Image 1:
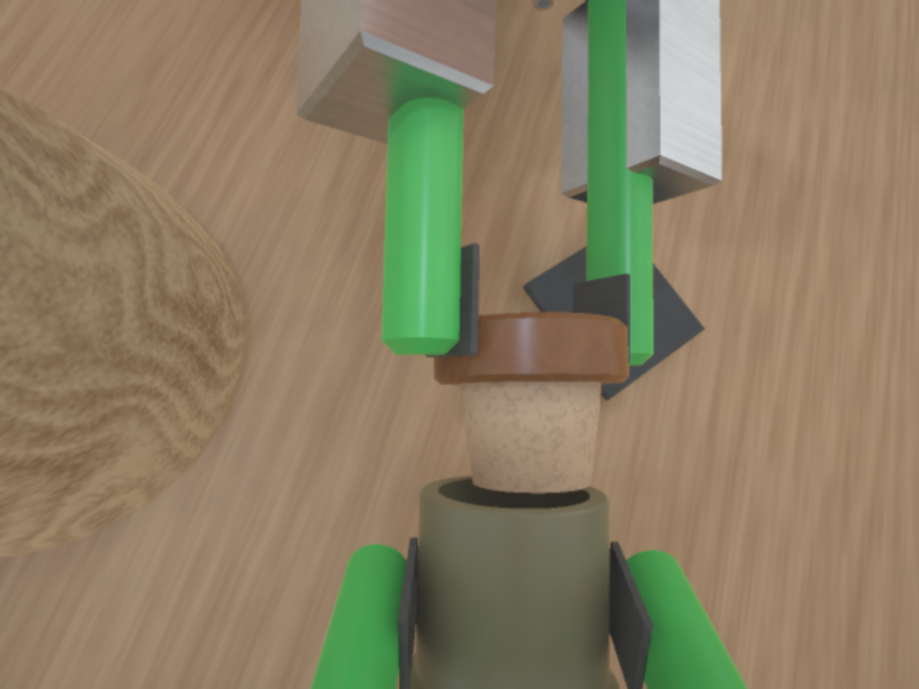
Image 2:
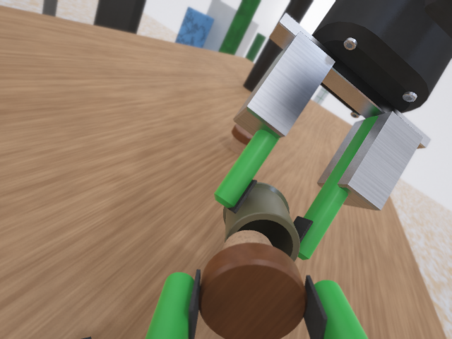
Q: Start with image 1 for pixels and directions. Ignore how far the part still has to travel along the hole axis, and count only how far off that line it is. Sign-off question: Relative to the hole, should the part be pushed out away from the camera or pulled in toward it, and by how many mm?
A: In toward the camera, 5 mm
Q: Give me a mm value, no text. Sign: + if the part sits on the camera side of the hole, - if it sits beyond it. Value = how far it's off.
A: -5
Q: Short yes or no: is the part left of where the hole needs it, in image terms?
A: No
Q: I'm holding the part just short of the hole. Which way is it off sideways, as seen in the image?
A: Right.
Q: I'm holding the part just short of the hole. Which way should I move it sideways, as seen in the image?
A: Left.
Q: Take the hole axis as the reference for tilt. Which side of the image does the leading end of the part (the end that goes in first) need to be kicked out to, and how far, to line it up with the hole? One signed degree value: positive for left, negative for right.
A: 1.7°
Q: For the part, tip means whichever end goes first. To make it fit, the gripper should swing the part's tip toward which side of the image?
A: Left
